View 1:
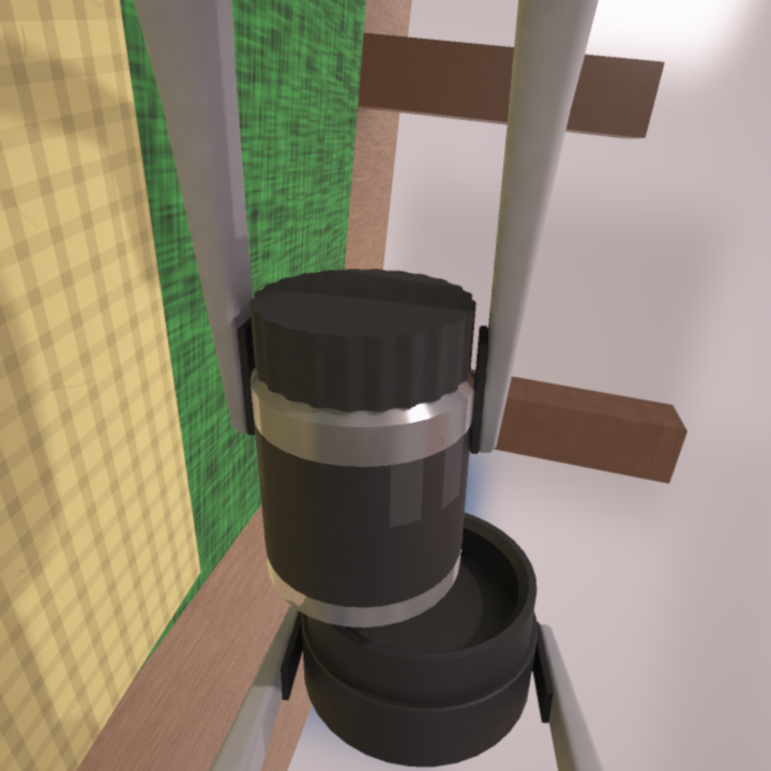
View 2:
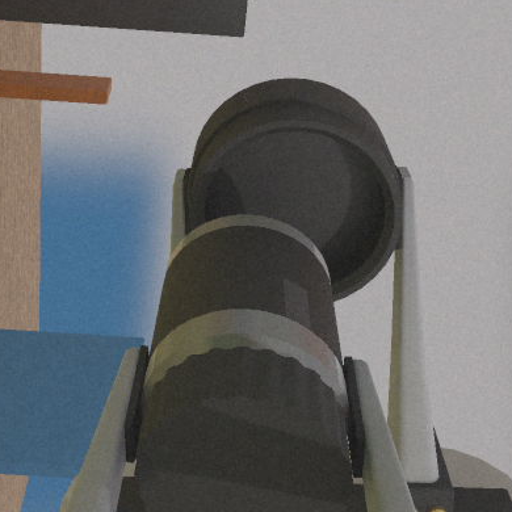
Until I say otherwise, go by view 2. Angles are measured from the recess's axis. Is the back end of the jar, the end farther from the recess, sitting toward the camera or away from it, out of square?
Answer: Away from it
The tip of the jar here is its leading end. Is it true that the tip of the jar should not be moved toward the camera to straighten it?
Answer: Yes
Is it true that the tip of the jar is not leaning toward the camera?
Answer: No
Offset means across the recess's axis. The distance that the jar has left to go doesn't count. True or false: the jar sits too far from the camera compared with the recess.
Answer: True
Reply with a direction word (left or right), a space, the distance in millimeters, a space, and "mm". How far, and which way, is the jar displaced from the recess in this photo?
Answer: left 12 mm
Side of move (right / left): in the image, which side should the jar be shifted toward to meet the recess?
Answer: Right
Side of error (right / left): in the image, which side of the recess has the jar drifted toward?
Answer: Left
